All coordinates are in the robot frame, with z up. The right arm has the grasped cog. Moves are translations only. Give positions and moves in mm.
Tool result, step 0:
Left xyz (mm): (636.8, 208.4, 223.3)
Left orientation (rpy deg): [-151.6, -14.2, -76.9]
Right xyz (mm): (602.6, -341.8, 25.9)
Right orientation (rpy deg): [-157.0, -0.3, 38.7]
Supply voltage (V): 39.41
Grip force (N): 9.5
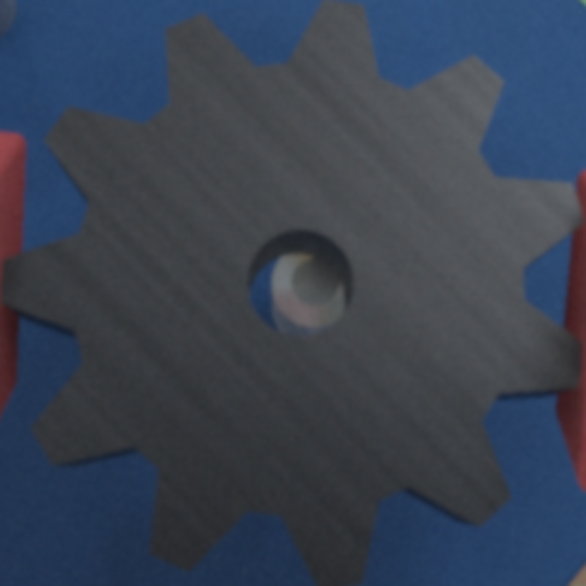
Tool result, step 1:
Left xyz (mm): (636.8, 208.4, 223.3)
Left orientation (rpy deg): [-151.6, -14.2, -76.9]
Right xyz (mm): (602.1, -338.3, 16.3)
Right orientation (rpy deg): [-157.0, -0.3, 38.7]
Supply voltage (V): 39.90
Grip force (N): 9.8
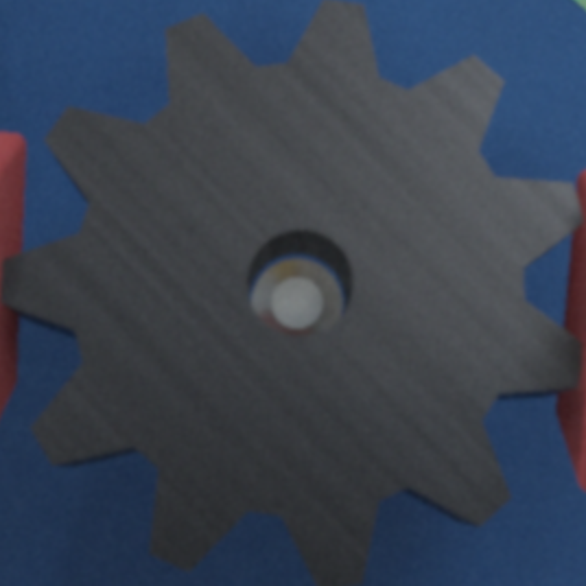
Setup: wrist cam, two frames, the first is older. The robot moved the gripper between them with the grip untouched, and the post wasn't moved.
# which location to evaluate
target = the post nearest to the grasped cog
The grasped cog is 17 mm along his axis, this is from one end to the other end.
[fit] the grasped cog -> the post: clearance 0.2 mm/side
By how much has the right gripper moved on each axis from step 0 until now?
(-0.5, 3.5, -9.6)
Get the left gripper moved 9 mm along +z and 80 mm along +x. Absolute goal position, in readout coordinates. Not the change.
(716.8, 208.4, 232.3)
